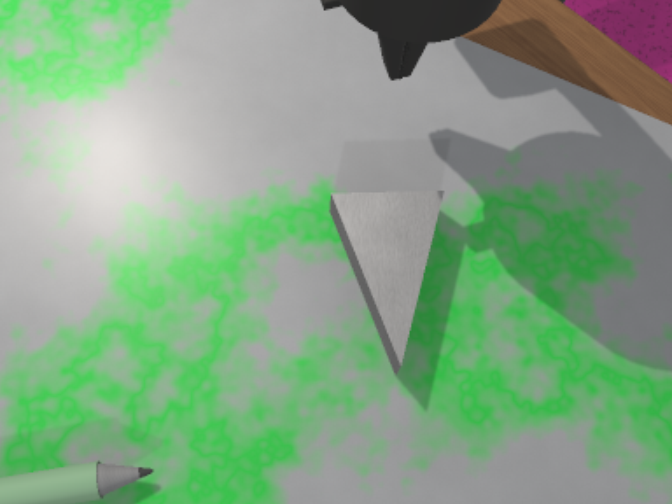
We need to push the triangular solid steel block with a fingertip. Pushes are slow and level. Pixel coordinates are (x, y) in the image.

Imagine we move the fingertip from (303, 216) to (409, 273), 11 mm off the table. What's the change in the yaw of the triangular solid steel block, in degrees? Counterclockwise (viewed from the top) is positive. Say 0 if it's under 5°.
0
